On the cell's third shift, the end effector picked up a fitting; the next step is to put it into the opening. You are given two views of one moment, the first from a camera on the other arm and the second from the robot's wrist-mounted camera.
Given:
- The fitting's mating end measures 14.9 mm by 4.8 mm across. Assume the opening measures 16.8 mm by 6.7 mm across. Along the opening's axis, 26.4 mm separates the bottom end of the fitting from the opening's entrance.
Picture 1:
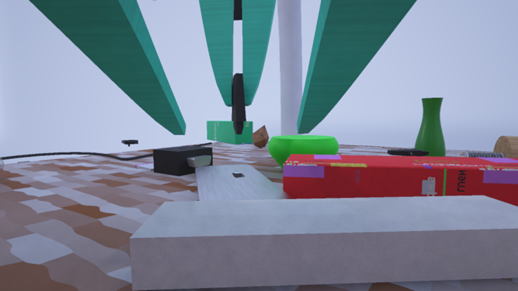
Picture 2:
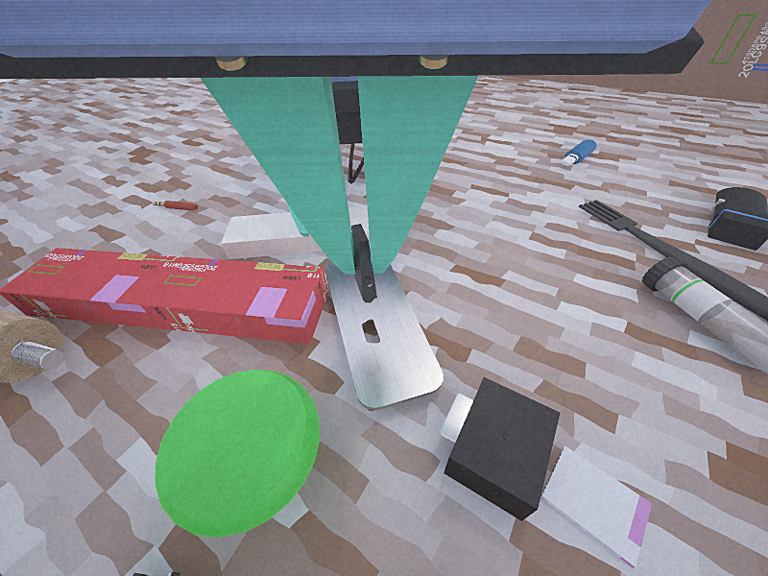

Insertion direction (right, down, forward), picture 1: [0.01, 0.99, 0.10]
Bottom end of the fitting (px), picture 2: (366, 297)
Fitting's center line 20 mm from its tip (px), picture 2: (362, 265)
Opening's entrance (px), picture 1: (238, 174)
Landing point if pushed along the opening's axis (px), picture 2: (369, 331)
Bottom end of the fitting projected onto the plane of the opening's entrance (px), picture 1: (239, 175)
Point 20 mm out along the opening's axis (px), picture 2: (367, 306)
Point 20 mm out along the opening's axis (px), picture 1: (238, 144)
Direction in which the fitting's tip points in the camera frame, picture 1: [0.01, 0.99, 0.11]

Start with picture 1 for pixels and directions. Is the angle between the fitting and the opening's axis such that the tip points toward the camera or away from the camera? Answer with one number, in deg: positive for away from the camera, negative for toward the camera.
0
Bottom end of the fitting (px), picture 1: (238, 134)
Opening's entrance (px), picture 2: (370, 331)

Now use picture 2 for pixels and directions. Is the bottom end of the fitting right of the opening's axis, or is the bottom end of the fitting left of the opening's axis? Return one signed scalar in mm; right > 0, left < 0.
-0.5
